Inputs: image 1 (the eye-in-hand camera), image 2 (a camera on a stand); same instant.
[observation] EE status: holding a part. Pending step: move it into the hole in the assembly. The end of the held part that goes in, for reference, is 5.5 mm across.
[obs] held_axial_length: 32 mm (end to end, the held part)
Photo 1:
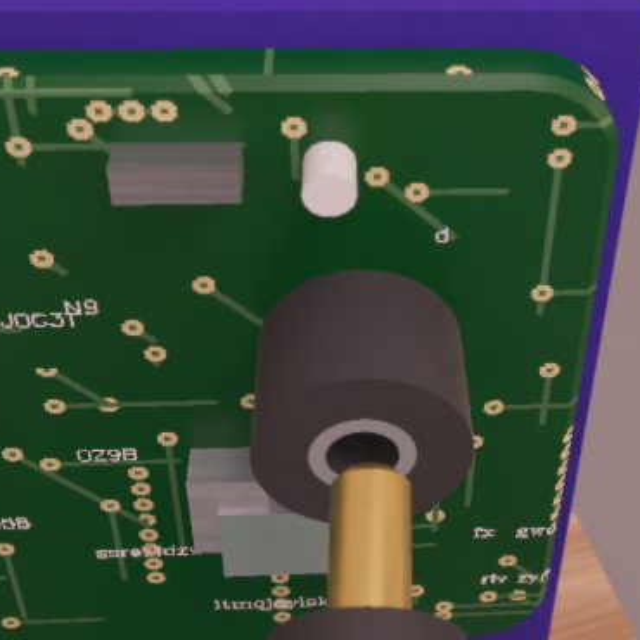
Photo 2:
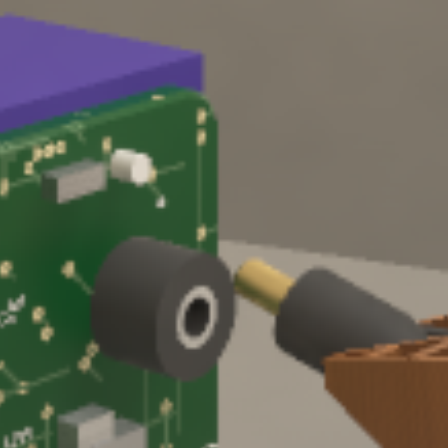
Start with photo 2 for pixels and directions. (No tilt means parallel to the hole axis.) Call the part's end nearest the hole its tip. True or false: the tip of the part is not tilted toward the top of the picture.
False
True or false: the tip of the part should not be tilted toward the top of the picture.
True
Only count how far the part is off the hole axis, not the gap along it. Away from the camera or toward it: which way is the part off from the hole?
toward
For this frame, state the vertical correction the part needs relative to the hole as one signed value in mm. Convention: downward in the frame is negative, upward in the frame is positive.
-7.3 mm
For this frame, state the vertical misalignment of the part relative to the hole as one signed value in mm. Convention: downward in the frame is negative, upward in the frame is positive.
+7.3 mm
